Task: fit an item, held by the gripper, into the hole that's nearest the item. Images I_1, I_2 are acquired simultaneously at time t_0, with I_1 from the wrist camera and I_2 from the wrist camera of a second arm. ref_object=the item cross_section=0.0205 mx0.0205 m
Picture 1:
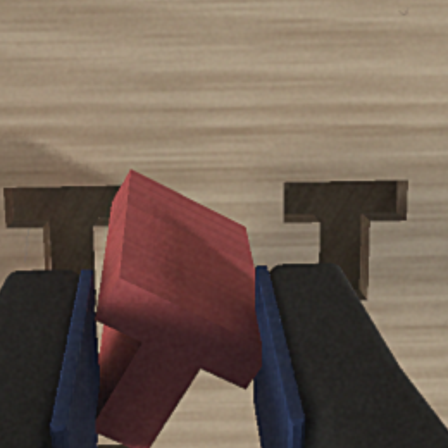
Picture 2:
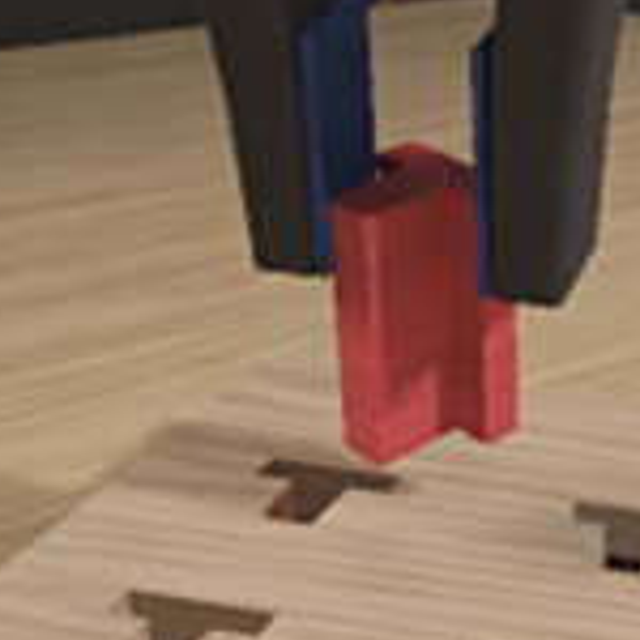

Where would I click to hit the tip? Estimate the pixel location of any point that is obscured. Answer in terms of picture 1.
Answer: (158, 251)
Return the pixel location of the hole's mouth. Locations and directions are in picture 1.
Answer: (69, 247)
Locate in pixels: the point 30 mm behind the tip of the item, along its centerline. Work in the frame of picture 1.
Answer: (156, 345)
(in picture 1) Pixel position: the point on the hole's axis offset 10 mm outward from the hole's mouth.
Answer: (61, 261)
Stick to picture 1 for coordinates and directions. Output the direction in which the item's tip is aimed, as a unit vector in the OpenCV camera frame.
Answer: [-0.03, -0.42, 0.91]
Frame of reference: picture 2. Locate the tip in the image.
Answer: (417, 429)
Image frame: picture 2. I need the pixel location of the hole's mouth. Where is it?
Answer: (311, 493)
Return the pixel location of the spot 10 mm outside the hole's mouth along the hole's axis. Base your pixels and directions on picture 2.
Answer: (310, 429)
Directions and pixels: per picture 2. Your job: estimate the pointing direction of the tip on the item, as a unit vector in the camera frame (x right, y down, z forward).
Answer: [0.02, 0.85, 0.53]
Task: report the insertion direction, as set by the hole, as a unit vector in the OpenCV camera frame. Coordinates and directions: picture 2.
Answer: [-0.03, 0.93, 0.36]
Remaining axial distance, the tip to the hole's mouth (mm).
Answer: 11.5 mm
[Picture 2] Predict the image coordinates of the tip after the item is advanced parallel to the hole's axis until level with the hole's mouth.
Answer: (417, 504)
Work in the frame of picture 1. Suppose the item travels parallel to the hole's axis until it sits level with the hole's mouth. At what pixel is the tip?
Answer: (160, 236)
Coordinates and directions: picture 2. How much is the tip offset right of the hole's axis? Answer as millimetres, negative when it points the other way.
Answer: 15.3
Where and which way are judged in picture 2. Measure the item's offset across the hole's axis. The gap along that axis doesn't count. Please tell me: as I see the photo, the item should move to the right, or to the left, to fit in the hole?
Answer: To the left
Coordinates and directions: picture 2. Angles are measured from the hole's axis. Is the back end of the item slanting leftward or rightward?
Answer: It slants leftward.
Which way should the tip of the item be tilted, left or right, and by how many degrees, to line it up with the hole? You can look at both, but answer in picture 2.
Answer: Left, 3 degrees
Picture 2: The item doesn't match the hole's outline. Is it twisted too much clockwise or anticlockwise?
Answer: clockwise
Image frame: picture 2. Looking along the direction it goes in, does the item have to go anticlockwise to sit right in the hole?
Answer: Yes
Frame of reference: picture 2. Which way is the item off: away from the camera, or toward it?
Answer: toward
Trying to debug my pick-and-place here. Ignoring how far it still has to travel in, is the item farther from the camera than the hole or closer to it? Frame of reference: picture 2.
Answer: Closer
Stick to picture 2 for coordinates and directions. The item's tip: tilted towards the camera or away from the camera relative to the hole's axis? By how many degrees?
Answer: away, 11°
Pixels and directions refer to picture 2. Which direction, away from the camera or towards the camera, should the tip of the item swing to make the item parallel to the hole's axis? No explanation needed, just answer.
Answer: towards
